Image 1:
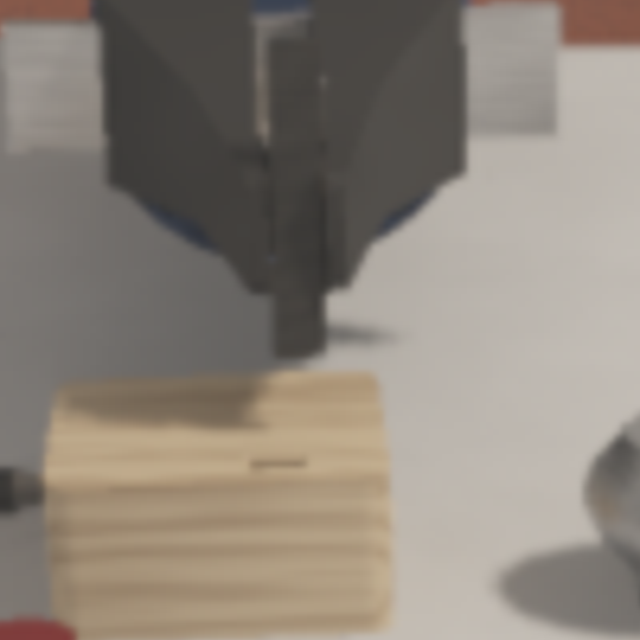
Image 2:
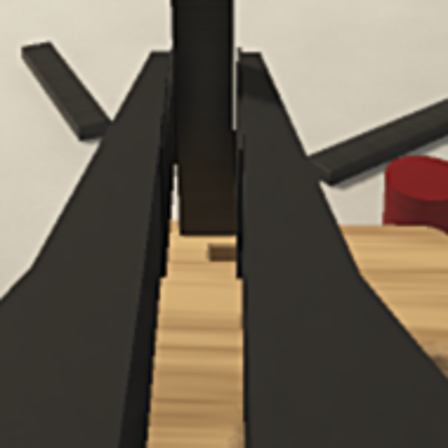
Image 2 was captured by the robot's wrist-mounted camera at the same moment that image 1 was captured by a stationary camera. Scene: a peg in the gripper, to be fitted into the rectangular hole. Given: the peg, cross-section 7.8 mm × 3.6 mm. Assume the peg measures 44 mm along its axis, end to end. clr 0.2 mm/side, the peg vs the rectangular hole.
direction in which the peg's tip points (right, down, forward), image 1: [0.01, 0.96, 0.27]
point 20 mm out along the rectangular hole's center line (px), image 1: (270, 327)
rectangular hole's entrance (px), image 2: (236, 252)
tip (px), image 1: (299, 355)
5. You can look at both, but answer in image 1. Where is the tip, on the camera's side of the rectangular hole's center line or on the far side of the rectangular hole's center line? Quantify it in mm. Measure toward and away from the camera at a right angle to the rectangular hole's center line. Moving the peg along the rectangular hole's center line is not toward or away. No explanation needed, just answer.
11.7 mm to the far side
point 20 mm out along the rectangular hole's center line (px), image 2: (237, 133)
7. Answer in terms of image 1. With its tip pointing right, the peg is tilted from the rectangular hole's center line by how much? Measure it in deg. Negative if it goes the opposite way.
-1
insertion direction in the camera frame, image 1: [0.02, 0.90, 0.43]
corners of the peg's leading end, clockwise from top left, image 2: (179, 218), (235, 219), (235, 238), (178, 237)
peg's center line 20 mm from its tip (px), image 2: (205, 112)
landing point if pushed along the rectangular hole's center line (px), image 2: (207, 302)
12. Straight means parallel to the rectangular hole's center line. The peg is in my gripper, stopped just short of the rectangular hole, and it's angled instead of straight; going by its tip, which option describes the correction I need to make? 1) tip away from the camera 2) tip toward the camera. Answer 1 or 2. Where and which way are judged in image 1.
1
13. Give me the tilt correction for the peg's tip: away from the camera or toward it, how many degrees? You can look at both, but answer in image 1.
Away from the camera, 10°
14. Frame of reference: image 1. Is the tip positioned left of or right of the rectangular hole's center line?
right
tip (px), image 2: (207, 228)
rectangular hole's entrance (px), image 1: (275, 462)
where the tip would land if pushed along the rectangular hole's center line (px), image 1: (302, 434)
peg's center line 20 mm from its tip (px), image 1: (296, 215)
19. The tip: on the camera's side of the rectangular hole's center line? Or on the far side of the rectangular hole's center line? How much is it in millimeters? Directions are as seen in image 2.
11.7 mm to the camera's side
